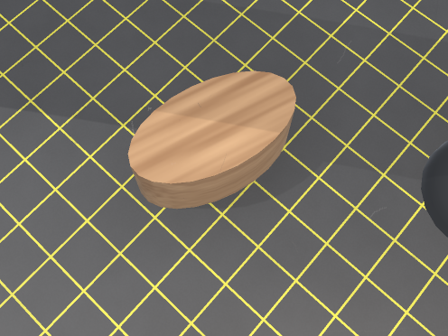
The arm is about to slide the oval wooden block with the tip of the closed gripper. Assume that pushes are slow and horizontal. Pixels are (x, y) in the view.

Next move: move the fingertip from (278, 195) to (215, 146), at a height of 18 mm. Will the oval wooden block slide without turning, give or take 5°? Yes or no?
Yes
